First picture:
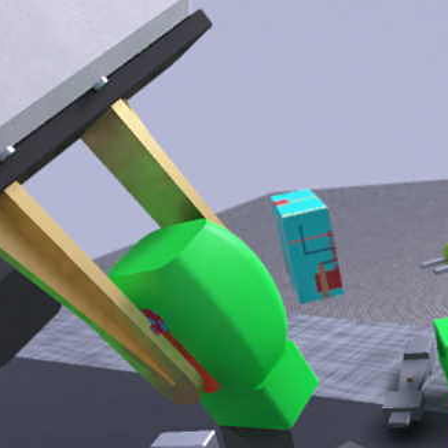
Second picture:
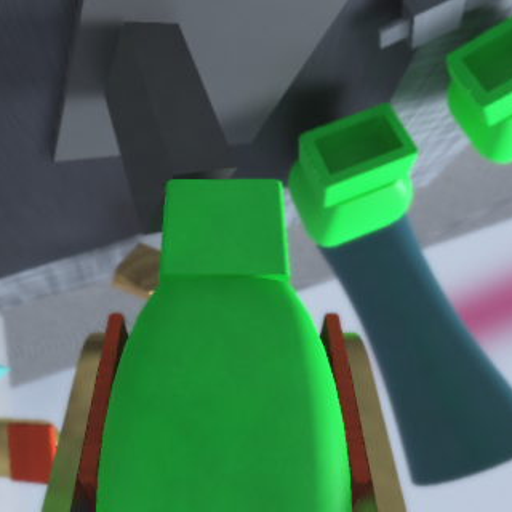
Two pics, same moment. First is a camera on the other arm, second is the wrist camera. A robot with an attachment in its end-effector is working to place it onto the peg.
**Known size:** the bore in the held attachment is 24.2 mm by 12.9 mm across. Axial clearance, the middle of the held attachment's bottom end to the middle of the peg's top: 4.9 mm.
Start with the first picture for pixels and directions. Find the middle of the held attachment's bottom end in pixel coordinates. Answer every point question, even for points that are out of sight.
(267, 403)
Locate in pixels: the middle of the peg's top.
(253, 425)
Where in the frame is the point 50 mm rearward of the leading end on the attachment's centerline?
(178, 278)
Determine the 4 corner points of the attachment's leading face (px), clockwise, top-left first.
(247, 380), (321, 381), (290, 430), (216, 425)
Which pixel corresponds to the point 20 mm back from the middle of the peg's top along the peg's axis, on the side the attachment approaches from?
(238, 367)
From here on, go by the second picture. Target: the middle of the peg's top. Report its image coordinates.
(187, 203)
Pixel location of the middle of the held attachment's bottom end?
(224, 222)
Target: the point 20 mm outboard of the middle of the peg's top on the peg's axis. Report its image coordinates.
(221, 305)
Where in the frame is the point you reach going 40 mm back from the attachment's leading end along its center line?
(224, 471)
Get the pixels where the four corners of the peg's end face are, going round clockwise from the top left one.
(174, 174), (237, 167), (196, 226), (142, 235)
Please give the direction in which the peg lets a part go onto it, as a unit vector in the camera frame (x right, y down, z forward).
[-0.33, -0.80, 0.50]
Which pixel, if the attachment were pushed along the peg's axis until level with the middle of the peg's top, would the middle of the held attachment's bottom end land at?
(215, 199)
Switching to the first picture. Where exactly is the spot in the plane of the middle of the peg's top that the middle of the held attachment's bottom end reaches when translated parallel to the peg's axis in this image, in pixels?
(270, 417)
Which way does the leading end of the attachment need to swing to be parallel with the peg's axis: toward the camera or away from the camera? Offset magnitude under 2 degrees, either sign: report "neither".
Toward
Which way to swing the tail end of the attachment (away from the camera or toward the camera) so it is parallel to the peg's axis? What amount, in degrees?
Away, 9 degrees
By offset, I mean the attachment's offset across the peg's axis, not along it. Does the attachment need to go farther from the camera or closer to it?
Closer to the camera, by 2 mm.
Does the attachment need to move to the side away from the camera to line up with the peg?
No
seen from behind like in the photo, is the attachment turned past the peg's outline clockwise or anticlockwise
anticlockwise
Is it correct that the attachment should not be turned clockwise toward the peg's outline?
No
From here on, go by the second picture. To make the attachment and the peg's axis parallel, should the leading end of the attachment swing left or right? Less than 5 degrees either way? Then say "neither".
Left
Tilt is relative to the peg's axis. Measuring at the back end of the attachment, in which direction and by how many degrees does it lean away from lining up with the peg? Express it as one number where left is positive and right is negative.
+18°
